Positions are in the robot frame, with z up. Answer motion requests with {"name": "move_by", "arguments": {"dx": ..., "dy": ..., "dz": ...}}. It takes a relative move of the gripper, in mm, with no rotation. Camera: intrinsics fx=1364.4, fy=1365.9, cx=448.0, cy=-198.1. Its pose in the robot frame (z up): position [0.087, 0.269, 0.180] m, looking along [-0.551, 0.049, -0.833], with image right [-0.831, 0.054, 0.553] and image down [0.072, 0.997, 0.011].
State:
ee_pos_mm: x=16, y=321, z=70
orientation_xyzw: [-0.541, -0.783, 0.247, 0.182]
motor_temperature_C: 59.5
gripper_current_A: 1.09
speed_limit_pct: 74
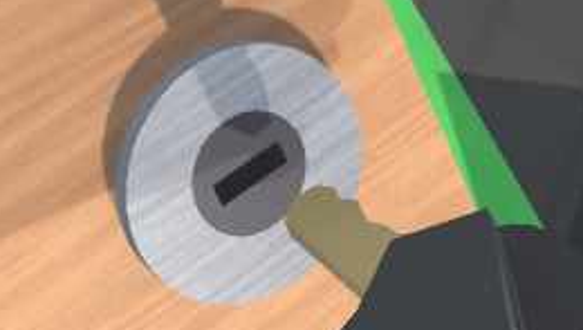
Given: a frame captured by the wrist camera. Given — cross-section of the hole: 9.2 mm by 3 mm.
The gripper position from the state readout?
x=16, y=321, z=70
